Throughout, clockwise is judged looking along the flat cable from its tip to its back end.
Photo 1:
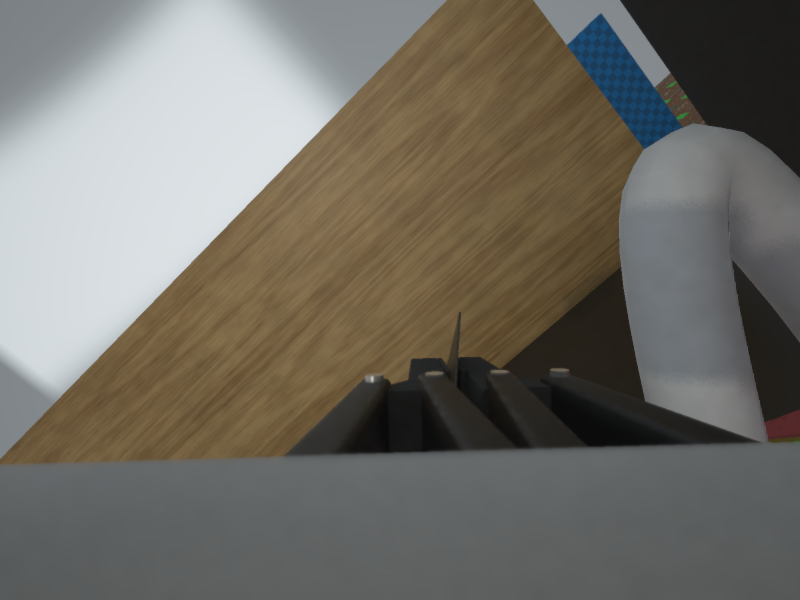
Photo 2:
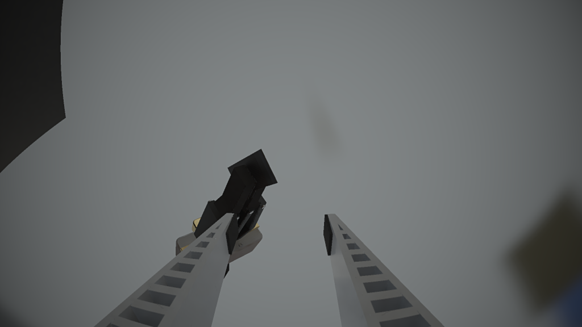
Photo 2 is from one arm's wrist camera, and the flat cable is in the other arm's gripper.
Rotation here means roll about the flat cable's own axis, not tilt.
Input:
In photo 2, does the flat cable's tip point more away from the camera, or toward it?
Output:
toward

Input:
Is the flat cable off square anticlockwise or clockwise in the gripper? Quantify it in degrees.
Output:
8.3° anticlockwise

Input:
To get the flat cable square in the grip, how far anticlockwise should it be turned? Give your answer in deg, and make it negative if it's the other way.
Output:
-8.3
